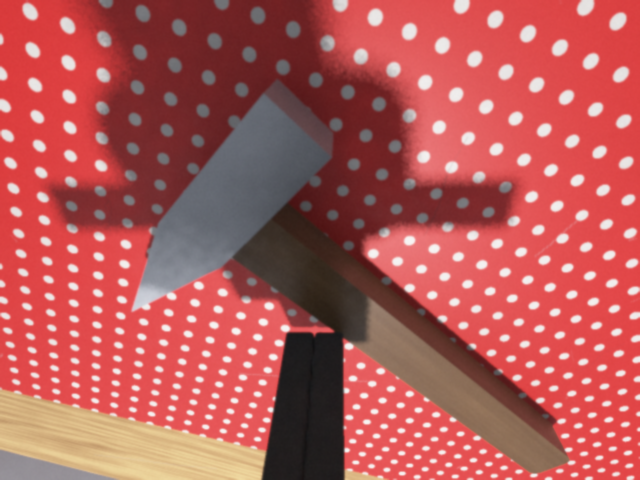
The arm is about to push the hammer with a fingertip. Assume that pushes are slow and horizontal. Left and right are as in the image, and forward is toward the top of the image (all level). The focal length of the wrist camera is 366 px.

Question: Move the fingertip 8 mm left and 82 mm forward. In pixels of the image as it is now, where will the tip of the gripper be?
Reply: (279, 100)

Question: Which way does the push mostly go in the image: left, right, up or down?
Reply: up

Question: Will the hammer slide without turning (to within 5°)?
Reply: No.
